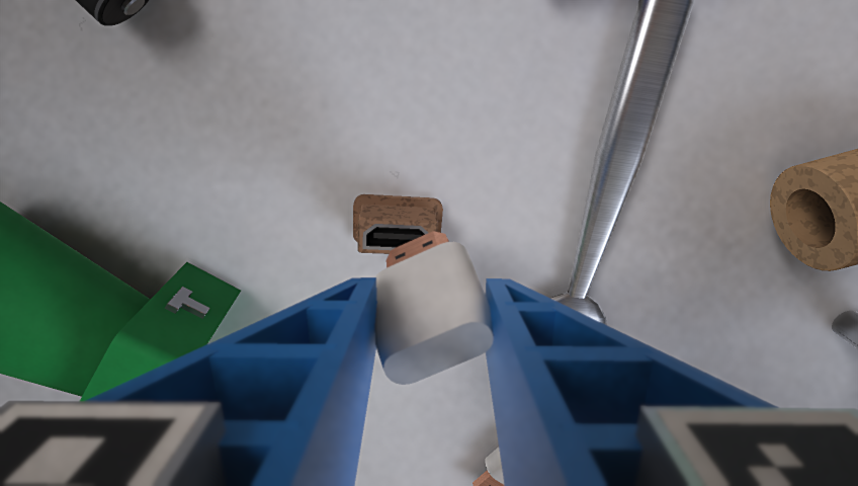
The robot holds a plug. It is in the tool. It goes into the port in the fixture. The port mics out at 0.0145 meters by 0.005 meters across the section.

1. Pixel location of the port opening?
(397, 237)

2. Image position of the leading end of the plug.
(416, 248)

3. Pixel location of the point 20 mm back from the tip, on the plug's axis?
(427, 303)

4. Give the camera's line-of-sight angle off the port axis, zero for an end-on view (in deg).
23

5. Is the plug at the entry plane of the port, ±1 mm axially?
No

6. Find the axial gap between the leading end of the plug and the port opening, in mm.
9.5

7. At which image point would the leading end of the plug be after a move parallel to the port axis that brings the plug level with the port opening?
(414, 231)

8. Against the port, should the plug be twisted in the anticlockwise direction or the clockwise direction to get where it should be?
clockwise

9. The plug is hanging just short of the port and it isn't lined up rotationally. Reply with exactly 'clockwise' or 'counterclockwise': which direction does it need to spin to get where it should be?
clockwise

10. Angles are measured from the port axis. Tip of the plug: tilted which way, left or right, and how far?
4° to the left

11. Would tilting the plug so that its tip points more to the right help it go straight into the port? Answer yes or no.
yes

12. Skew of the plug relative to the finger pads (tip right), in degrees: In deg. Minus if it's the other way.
-8

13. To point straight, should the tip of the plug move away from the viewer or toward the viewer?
away

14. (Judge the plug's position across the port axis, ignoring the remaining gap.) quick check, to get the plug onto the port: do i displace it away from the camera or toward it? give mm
away from the camera, 1.5 mm

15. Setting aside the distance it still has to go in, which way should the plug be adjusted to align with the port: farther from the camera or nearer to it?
Farther
